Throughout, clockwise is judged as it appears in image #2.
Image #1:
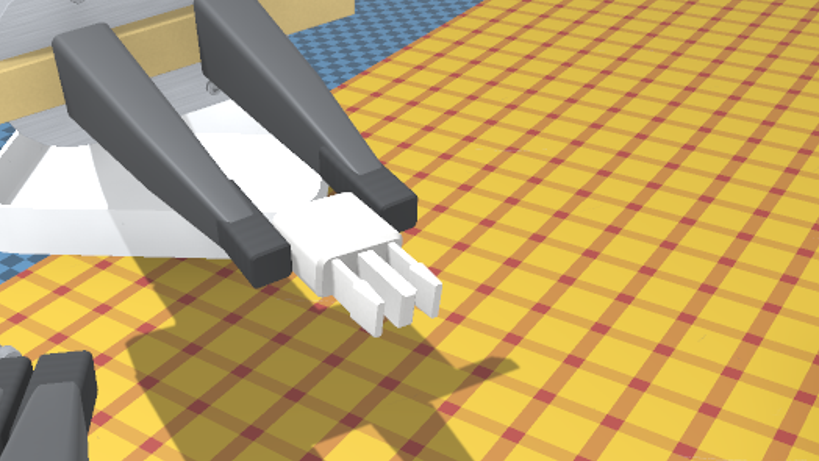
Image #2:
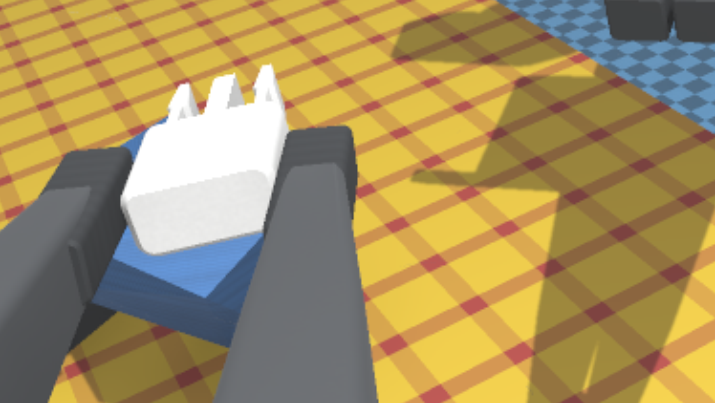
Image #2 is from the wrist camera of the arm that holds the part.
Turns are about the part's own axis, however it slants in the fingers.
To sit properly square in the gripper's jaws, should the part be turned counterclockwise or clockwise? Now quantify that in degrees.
clockwise, 7°
